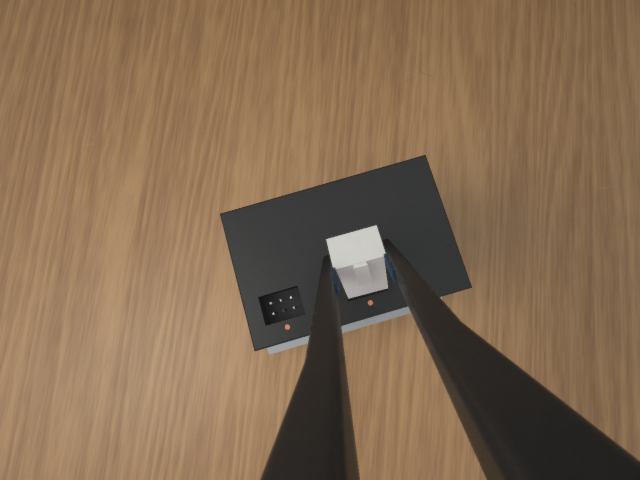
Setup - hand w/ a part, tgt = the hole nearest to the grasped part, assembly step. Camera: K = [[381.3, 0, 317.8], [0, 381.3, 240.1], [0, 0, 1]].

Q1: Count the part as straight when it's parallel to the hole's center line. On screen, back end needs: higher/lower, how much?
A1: Lower, 18.4°
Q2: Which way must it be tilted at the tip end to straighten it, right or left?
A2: left
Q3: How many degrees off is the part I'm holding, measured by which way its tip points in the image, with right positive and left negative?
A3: 10.4°
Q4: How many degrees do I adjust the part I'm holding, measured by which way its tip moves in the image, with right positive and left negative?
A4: -10.4°
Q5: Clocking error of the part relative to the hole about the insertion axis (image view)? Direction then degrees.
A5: CW 2.5 deg
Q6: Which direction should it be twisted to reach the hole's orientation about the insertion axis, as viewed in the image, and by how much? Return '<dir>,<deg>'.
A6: counterclockwise,2.5
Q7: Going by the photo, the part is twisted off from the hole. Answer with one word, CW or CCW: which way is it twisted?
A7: CW
